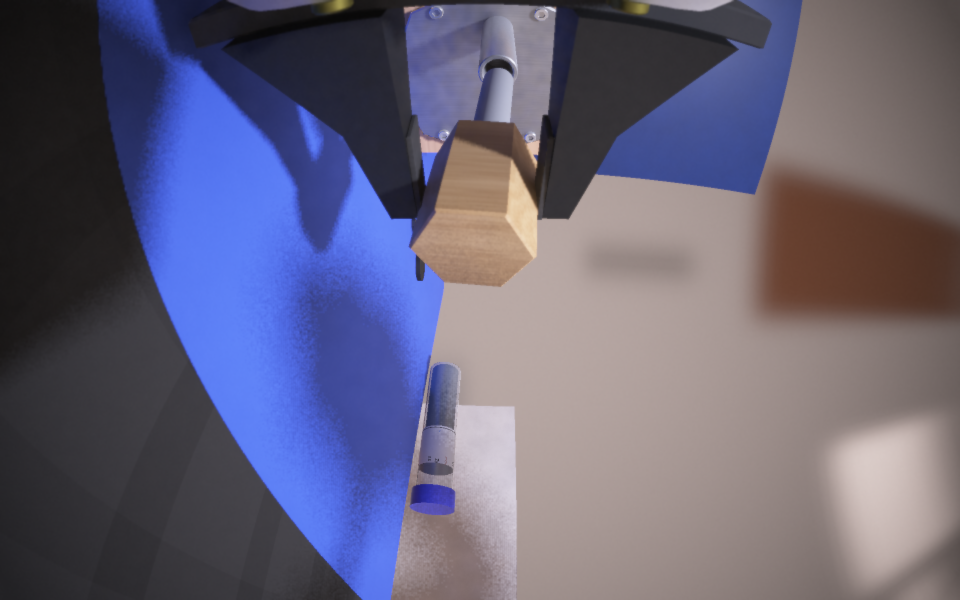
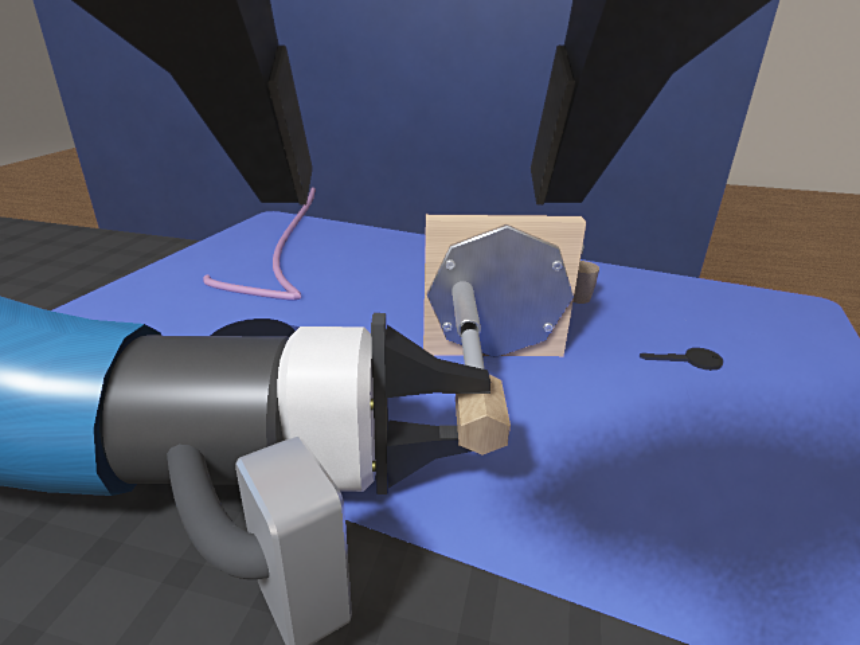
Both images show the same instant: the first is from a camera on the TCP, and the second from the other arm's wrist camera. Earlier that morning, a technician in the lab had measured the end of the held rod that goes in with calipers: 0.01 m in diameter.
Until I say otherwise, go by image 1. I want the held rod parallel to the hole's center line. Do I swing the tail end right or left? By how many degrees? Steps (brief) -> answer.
Tip at (498, 81)
50 mm back along its center line: (484, 169)
If it were straight, that would be at (498, 170)
The difference has a component of 14.4 px left
At about 4.21 px/mm, that's 14.4 / 4.21 = 3.4 mm
Its tail end leans asin(3.4 / 50) = 4° that way, so its tip points right
=> 4° right

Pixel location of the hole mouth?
(498, 72)

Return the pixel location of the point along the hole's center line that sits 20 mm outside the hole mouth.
(498, 98)

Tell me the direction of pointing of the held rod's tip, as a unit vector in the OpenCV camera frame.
[0.10, -0.83, 0.55]

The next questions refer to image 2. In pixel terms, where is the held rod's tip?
(470, 336)

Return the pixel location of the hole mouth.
(469, 330)

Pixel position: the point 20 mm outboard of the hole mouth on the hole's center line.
(472, 349)

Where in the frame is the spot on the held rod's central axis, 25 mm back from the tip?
(474, 364)

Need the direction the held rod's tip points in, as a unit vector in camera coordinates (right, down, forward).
[-0.01, -0.54, 0.84]

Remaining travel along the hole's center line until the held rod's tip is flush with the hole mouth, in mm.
7.3 mm

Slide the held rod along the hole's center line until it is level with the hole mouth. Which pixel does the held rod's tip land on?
(469, 330)

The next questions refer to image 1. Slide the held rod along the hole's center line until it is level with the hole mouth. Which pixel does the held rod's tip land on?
(498, 72)

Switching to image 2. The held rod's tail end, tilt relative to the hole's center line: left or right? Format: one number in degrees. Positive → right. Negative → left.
-1
